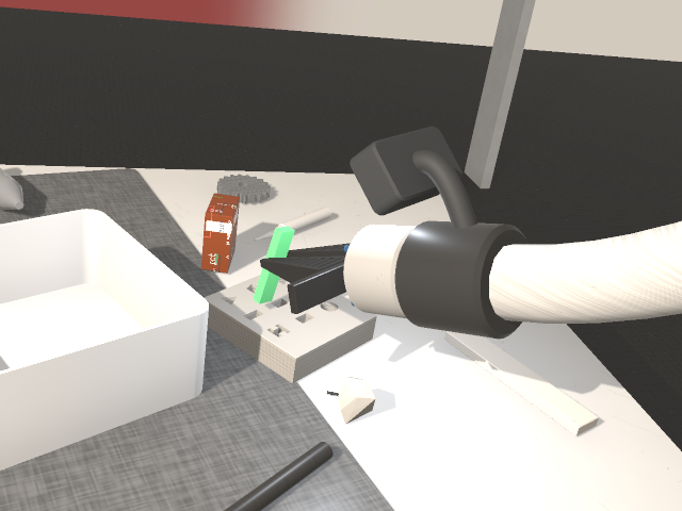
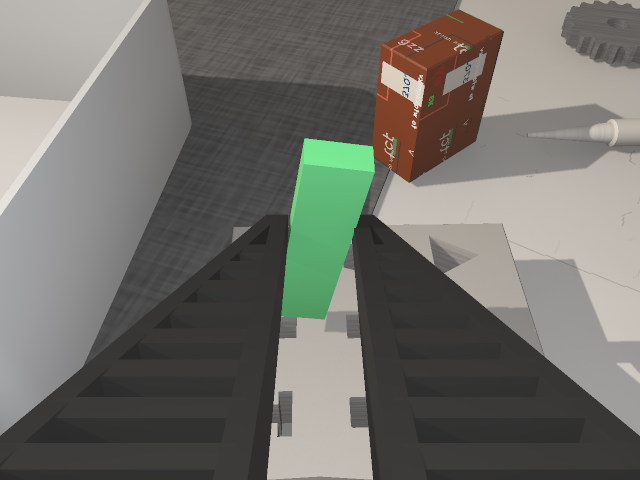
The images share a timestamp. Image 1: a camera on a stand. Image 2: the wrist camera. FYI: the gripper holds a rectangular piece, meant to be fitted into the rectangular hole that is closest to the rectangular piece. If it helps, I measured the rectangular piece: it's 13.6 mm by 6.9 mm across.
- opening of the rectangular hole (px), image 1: (253, 314)
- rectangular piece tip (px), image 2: (300, 306)
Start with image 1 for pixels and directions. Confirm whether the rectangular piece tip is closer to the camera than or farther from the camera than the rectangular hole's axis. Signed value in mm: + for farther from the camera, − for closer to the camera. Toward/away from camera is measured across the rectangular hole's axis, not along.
+6.4
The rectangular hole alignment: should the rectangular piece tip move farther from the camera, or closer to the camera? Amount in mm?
closer, 6.4 mm
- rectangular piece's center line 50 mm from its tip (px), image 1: (281, 240)
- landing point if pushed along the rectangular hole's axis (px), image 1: (261, 310)
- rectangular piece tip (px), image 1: (262, 300)
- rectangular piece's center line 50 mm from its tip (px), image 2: (331, 185)
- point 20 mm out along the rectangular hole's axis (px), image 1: (256, 291)
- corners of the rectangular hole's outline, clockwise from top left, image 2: (248, 316), (296, 316), (296, 338), (246, 338)
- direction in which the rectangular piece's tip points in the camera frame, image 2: [-0.15, 0.59, 0.79]
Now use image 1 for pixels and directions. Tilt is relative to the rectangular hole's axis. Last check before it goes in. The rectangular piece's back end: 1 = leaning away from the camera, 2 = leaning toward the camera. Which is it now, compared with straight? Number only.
1
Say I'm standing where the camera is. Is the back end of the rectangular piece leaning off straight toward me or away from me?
Away
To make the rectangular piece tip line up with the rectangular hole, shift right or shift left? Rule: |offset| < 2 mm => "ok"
left
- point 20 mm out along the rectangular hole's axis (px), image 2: (267, 284)
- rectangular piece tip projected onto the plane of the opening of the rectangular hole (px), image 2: (301, 325)
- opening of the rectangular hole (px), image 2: (272, 327)
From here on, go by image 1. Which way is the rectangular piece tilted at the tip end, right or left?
Left
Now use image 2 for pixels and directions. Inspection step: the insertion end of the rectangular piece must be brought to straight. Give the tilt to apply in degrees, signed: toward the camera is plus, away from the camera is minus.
6°
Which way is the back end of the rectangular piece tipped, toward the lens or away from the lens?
Toward the lens
